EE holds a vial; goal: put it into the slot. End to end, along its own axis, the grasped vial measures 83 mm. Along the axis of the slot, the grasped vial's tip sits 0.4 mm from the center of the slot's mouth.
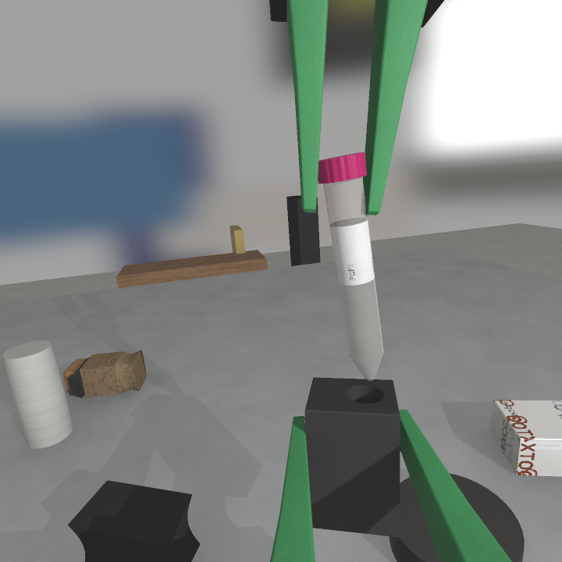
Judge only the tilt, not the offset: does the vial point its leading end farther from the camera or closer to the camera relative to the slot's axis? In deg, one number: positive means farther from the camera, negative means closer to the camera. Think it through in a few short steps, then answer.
If it were straight, the vial would be seen about 65° from end-on
It's seen about 57° from end-on
Its back end leans 65 - 57 = 8° closer to the camera, so its leading end points farther from the camera
=> 8
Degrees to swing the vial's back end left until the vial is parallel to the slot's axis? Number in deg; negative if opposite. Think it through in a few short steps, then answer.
Leading end at (369, 378)
50 mm back along its center line: (352, 255)
If it were straight, that would be at (368, 250)
The difference has a component of 15.2 px left
At about 2.86 px/mm, that's 15.2 / 2.86 = 5.3 mm
Its back end leans asin(5.3 / 50) = 6° that way, so its leading end points right
=> -6
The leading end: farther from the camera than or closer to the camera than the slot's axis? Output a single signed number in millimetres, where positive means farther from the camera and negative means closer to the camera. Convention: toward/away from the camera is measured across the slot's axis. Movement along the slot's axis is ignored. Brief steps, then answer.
Leading end at (369, 378), slot at (364, 394)
Gap along the axis ≈ 0.4 mm
Pushed straight in, it lands at (369, 379)
Its miss has a component of 14.6 px farther from the camera
Scale that way ≈ 1.22 px/mm
Offset = 14.6 / 1.22 = 12.0 mm
=> 12.0
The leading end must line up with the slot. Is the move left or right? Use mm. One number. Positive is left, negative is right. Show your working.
Leading end at (369, 378), slot at (364, 394)
Gap along the axis ≈ 0.4 mm
Pushed straight in, it lands at (369, 379)
Its miss has a component of 5.2 px right
Scale that way ≈ 2.74 px/mm
Offset = 5.2 / 2.74 = 1.9 mm
=> 1.9
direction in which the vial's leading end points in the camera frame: [0.19, 0.94, 0.30]
